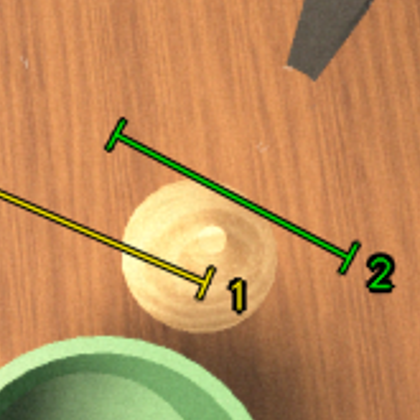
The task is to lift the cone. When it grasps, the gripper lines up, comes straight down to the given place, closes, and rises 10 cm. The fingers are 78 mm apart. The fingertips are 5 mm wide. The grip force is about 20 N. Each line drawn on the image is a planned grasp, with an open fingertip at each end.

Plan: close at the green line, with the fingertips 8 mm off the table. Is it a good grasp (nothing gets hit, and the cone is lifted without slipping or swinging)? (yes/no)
no
